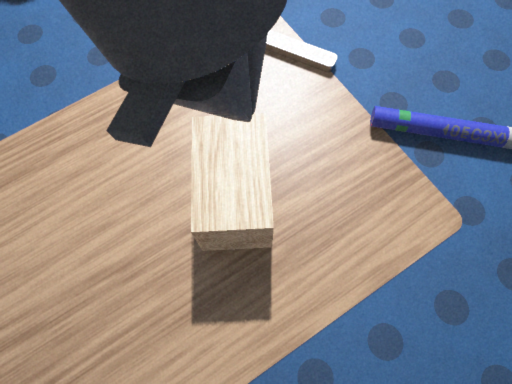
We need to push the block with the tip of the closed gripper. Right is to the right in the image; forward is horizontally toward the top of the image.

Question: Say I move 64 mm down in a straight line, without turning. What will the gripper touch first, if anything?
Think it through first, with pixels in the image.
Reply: Path of the gripper's tip: (244, 115) to (249, 173)
Height above the table: 123 mm to 59 mm
Nothing is in the way.
Answer: Nothing
